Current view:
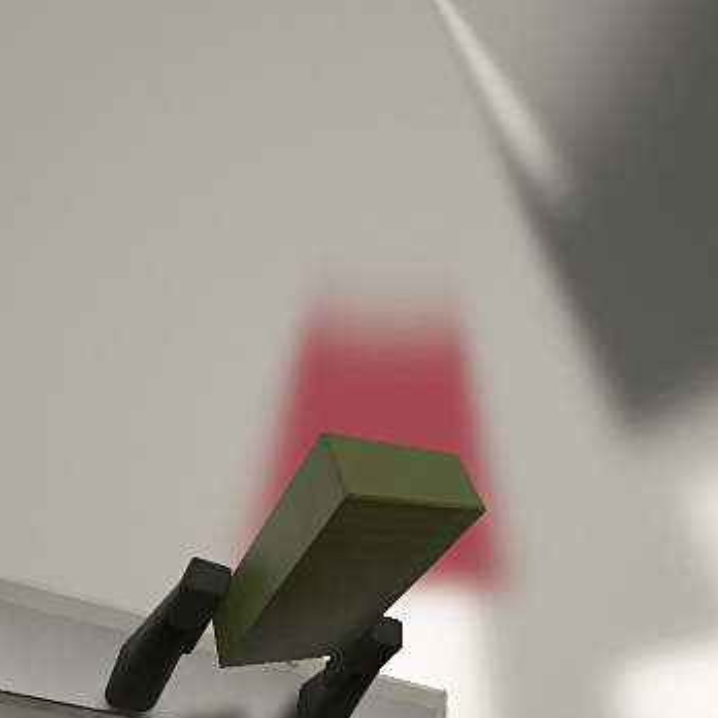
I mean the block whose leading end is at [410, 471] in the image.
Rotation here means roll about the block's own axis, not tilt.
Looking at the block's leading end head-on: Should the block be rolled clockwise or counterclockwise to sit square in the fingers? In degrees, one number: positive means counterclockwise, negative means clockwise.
-21
